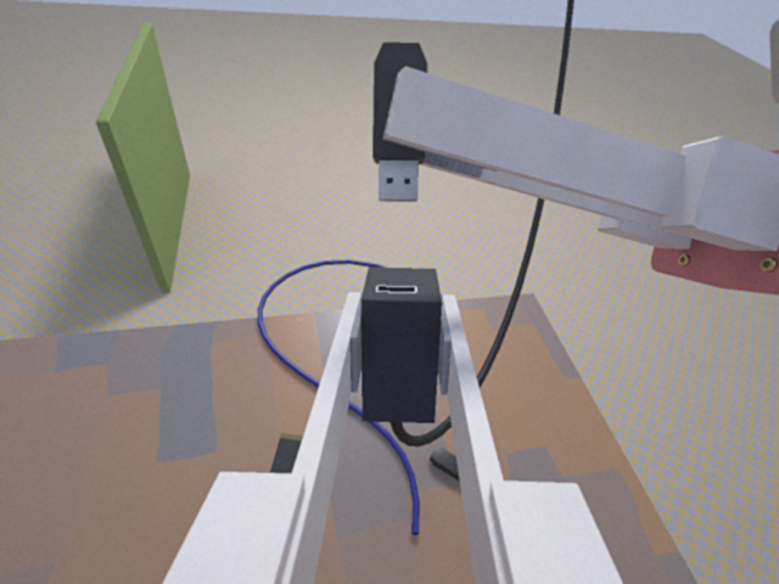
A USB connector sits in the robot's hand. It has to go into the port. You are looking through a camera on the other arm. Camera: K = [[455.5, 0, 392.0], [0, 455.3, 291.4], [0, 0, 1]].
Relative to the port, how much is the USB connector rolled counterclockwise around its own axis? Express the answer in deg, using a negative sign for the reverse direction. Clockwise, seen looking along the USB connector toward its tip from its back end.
0.0

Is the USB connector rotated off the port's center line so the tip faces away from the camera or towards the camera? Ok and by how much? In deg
17.9° towards

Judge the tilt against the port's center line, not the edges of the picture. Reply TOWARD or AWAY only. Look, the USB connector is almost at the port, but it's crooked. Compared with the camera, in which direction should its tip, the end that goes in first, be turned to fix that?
AWAY

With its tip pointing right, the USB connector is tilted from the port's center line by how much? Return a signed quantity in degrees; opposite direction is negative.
0.0

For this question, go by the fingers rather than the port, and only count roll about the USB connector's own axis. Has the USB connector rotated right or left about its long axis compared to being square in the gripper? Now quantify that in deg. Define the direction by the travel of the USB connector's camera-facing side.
11.4° left
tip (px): (398, 201)
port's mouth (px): (396, 289)
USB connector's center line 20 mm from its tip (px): (399, 134)
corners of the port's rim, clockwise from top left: (378, 286), (414, 287), (415, 292), (377, 291)
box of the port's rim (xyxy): [377, 286, 415, 292]
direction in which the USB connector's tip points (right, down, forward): [-0.02, 1.00, 0.07]
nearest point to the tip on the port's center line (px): (398, 201)
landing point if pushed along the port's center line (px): (396, 289)
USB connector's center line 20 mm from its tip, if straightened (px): (399, 132)
